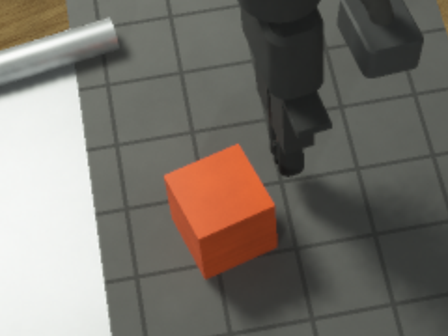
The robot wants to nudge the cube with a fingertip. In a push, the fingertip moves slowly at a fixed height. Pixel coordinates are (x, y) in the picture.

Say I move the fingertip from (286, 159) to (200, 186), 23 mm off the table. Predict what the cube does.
It slides, and turns counterclockwise by about 40° (seen from above).
